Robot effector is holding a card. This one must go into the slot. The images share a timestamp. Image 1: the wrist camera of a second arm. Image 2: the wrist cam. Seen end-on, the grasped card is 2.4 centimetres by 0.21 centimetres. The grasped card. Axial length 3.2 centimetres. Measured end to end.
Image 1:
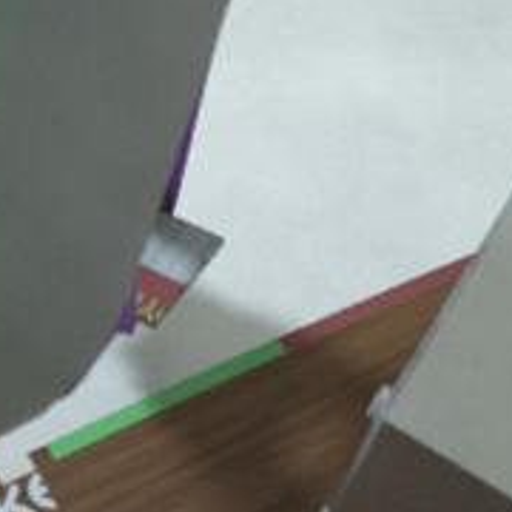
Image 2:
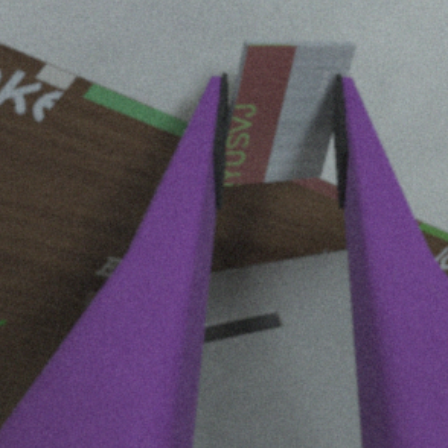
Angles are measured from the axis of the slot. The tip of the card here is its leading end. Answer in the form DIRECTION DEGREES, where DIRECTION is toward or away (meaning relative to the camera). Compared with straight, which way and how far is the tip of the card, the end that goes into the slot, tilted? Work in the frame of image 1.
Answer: toward 7
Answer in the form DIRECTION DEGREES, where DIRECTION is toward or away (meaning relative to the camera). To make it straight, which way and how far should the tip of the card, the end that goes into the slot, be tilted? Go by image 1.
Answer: away 7
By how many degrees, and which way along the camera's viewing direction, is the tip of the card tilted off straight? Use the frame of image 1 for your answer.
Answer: 7° toward the camera
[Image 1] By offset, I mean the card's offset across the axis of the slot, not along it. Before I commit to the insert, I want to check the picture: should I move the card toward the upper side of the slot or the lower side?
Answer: Move it toward the upper side in the picture.
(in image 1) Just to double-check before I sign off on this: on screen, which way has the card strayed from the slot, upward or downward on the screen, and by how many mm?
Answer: Downward, 1.2 mm
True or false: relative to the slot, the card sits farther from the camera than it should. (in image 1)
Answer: True
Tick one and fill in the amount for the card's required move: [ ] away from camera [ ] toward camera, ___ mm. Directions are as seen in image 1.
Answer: Toward camera, 1.8 mm
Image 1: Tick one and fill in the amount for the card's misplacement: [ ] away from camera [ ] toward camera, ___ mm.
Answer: Away from camera, 1.8 mm
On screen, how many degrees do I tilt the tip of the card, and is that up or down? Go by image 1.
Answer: 3°, down
